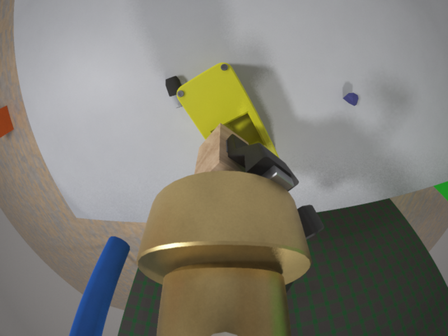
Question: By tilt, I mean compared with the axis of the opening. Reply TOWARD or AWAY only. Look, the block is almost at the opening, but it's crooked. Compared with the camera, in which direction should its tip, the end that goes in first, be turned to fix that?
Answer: AWAY

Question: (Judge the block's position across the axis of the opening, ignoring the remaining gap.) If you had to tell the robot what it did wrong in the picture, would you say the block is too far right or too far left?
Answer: I'd say it's too far left.

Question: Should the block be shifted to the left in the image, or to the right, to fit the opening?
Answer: It should be shifted to the right.

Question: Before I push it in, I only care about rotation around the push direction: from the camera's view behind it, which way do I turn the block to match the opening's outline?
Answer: Clockwise

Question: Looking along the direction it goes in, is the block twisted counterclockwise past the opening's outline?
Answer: Yes.

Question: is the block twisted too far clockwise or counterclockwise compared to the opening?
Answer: counterclockwise

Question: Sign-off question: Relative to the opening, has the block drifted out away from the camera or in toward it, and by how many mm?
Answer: Out away from the camera, 2.8 mm

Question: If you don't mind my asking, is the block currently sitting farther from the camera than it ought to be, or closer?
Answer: farther
